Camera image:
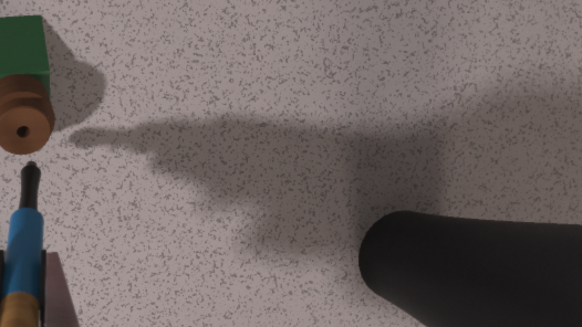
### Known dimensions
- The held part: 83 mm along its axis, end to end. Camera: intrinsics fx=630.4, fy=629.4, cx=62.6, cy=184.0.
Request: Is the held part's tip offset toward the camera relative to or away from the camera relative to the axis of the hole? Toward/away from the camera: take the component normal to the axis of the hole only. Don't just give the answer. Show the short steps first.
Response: Leading end at (31, 165), hole at (23, 131)
Gap along the axis ≈ 1.0 mm
Pushed straight in, it lands at (31, 163)
Its miss has a component of 32.9 px away from the camera
Scale that way ≈ 2.8 px/mm
Offset = 32.9 / 2.8 = 11.8 mm
So: away
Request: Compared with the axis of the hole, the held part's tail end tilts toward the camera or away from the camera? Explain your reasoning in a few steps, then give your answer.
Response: Leading end at (31, 165)
50 mm back along its center line: (22, 274)
If it were straight, that would be at (58, 279)
The difference has a component of 11.2 px toward the camera
At about 2.99 px/mm, that's 11.2 / 2.99 = 3.7 mm
Its tail end leans asin(3.7 / 50) = 4° that way, so its leading end points away from the camera
So: toward
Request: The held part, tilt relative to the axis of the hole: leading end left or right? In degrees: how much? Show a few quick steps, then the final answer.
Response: Leading end at (31, 165)
50 mm back along its center line: (22, 274)
If it were straight, that would be at (58, 279)
The difference has a component of 33.0 px left
At about 4.17 px/mm, that's 33.0 / 4.17 = 7.9 mm
Its tail end leans asin(7.9 / 50) = 9° that way, so its leading end points right
So: 9 degrees right
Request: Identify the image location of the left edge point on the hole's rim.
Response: (16, 133)
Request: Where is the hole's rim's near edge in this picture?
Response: (22, 126)
